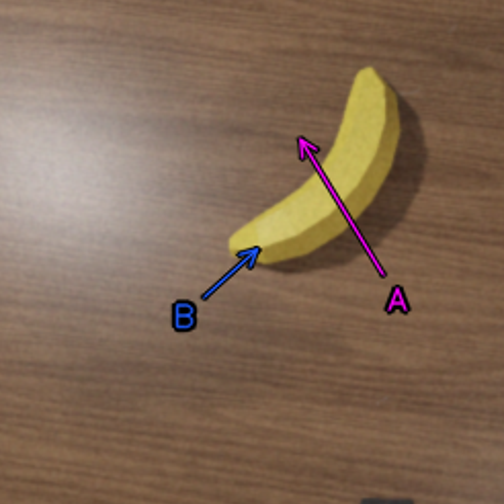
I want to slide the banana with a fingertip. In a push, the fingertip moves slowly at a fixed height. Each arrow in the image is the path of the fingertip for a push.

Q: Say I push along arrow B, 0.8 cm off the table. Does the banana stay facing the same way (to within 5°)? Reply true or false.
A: true
